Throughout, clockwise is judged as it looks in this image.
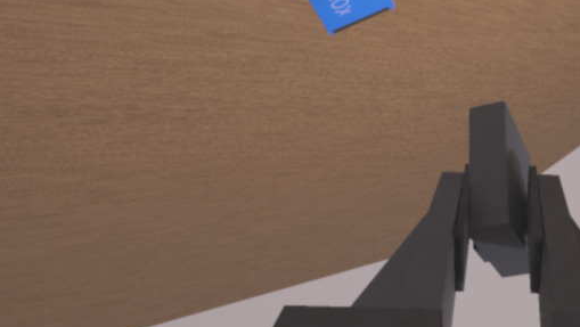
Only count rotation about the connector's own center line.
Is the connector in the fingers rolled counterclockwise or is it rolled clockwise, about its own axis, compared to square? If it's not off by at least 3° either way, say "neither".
Counterclockwise
